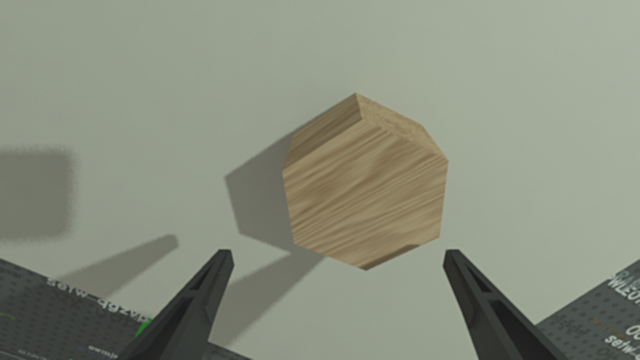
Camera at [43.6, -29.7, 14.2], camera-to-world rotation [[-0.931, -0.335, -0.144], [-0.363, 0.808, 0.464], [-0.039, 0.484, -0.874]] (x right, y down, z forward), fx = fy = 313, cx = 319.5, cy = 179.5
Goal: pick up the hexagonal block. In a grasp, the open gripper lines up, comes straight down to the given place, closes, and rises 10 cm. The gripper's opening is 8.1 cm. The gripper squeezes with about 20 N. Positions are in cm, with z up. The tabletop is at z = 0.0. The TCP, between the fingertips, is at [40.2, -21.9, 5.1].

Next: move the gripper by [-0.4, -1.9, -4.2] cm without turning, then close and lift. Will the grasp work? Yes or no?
Yes
